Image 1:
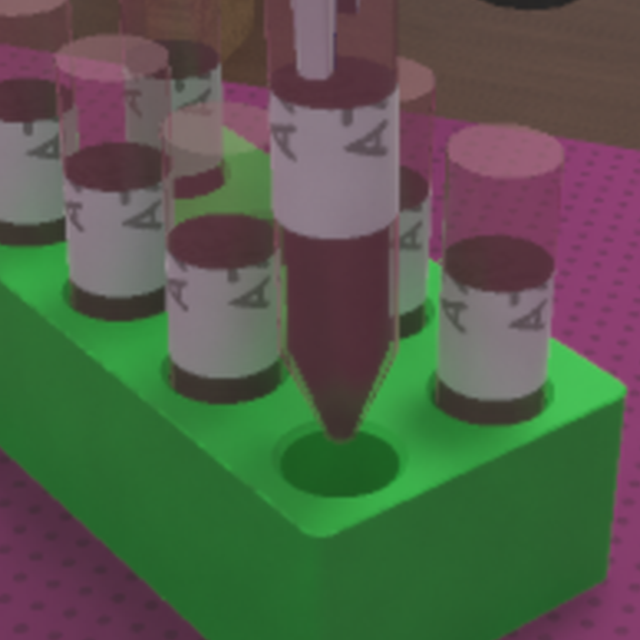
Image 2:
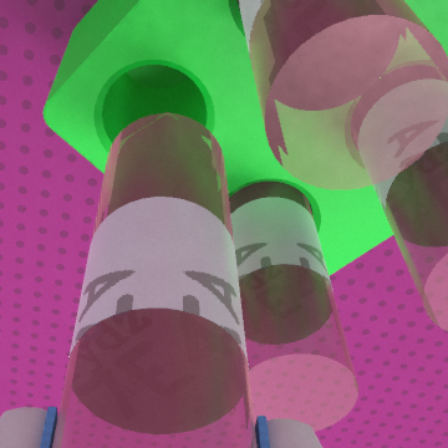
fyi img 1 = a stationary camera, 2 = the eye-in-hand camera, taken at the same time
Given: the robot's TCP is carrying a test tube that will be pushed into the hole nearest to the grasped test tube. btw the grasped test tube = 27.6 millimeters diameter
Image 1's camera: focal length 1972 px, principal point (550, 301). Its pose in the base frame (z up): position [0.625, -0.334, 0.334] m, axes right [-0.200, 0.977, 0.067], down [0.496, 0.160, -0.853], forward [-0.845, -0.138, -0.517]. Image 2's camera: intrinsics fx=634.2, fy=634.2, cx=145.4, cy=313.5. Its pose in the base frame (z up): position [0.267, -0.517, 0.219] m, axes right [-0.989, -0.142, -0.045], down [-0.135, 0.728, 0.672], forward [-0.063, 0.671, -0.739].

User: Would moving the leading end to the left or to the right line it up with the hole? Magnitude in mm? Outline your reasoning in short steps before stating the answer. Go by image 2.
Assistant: Leading end at (167, 125), hole at (154, 120)
Gap along the axis ≈ 3.6 mm
Pushed straight in, it lands at (167, 119)
Its miss has a component of 13.2 px to the right
Scale that way ≈ 3.76 px/mm
Offset = 13.2 / 3.76 = 3.5 mm
=> left, 3.5 mm

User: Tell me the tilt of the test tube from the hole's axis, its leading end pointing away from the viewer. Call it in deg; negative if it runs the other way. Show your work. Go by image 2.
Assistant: If it were straight, the test tube would be seen about 26° from end-on
It's seen about 24° from end-on
Its rear end leans 26 - 24 = 2° toward the viewer, so its leading end points away from the viewer
=> +2
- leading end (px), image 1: (340, 435)
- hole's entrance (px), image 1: (340, 456)
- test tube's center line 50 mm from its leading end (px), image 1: (337, 250)
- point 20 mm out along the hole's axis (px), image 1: (341, 385)
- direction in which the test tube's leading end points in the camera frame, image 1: [-0.04, 0.86, 0.51]
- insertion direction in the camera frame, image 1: [-0.07, 0.85, 0.52]
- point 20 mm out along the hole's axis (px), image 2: (151, 157)
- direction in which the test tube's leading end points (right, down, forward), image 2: [0.04, -0.65, 0.76]
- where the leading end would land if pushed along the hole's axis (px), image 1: (340, 447)

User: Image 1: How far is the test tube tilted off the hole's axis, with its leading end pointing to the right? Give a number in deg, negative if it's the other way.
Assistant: +2

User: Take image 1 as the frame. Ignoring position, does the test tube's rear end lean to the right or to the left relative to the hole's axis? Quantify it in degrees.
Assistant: left, 2°
